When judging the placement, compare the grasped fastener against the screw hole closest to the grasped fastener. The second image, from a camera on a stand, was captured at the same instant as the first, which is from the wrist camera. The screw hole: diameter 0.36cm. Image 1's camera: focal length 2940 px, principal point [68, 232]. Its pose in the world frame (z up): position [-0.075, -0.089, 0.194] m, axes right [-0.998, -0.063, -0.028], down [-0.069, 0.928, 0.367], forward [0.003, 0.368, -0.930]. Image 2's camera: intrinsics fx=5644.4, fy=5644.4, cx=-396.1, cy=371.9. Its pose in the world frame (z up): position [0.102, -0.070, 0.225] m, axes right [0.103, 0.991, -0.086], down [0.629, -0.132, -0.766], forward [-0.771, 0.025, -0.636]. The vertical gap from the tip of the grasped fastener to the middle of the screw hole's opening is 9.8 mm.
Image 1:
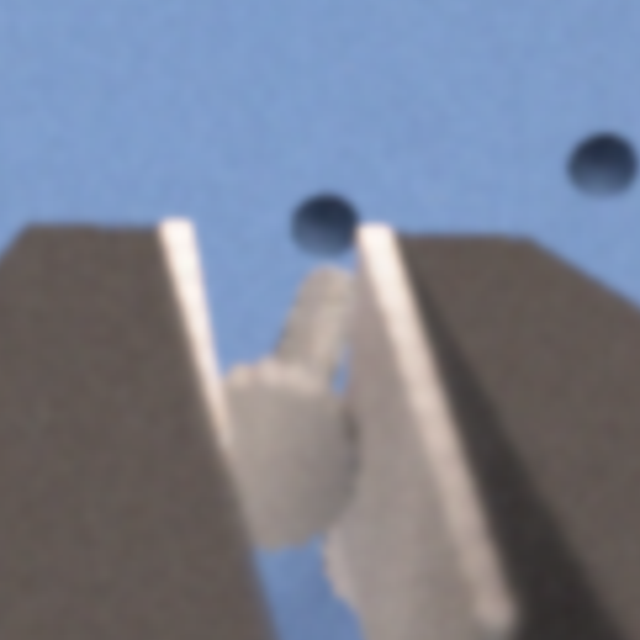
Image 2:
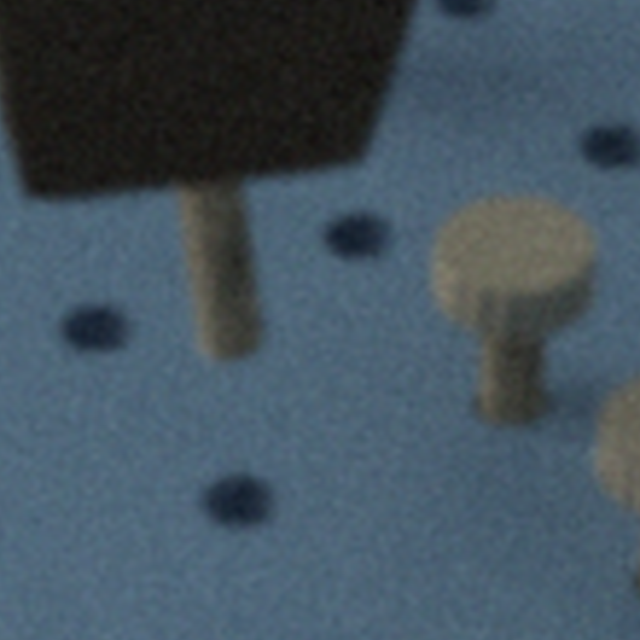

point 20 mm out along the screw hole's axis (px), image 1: [350, 393]
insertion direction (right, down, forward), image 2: [0.09, 0.77, 0.64]
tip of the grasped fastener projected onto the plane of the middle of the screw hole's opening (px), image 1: [319, 219]
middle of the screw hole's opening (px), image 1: [325, 226]
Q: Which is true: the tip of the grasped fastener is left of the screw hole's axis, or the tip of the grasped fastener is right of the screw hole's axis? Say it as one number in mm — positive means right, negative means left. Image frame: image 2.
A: -0.3
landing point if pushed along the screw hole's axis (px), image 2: [234, 507]
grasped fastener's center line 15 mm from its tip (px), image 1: [293, 392]
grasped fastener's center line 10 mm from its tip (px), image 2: [211, 189]
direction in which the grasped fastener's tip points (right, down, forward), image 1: [0.19, -0.25, 0.95]
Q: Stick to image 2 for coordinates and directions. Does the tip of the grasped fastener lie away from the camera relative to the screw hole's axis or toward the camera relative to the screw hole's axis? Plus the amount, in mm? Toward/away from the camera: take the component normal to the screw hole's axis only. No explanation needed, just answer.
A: 0.4 mm toward
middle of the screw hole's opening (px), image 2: [241, 501]
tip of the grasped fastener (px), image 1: [330, 295]
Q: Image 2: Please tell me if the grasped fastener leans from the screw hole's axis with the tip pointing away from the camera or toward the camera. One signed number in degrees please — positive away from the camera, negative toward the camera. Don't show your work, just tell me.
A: 11
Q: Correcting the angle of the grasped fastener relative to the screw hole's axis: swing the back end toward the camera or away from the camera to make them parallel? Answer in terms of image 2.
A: away
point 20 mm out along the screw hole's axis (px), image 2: [234, 150]
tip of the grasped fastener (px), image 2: [231, 339]
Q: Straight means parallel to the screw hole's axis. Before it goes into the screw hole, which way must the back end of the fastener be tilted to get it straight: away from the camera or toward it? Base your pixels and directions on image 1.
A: The back end must be tilted 8° away from the camera.
